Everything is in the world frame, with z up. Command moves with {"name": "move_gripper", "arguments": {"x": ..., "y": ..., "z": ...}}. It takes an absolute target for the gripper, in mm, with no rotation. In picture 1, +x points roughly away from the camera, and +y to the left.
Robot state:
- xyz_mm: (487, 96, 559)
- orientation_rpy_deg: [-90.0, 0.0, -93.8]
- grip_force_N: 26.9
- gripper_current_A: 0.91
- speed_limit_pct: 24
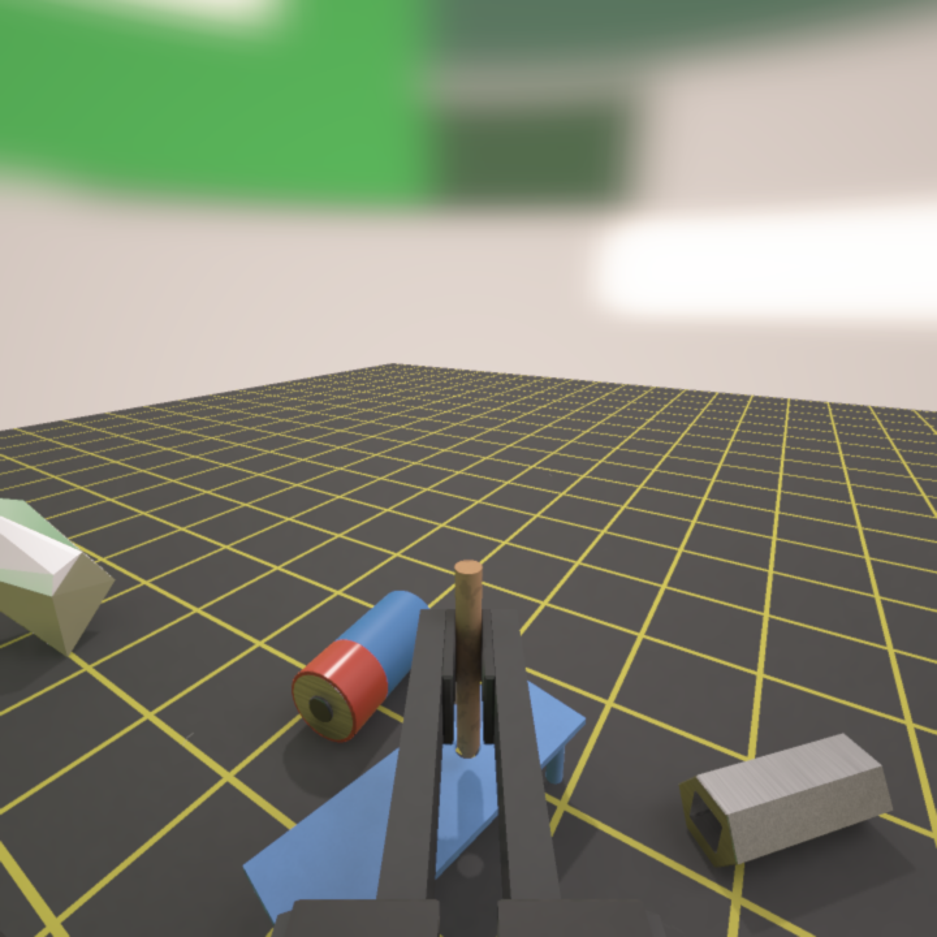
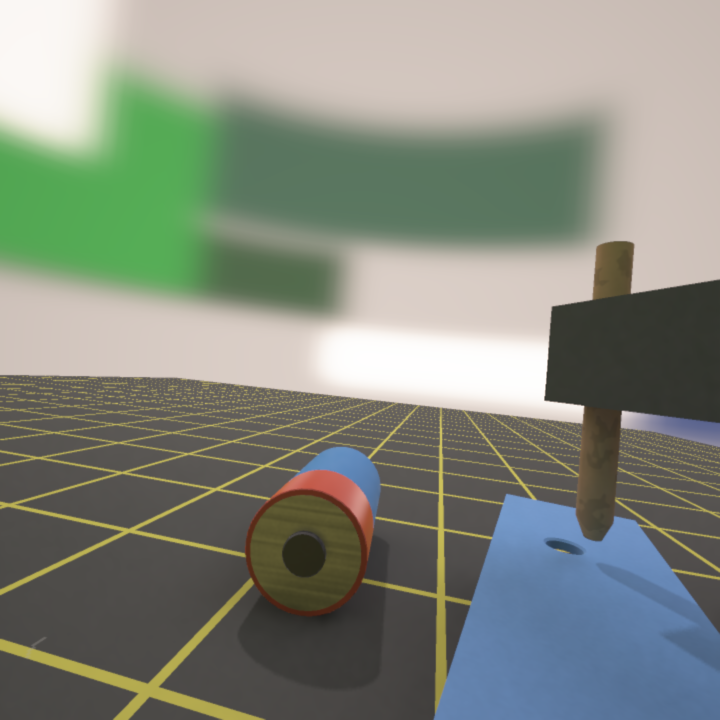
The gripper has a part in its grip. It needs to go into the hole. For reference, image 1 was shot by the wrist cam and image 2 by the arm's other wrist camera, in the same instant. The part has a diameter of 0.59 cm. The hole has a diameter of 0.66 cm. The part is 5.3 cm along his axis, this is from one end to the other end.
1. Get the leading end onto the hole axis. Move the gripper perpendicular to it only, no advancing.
{"name": "move_gripper", "arguments": {"x": 492, "y": 96, "z": 559}}
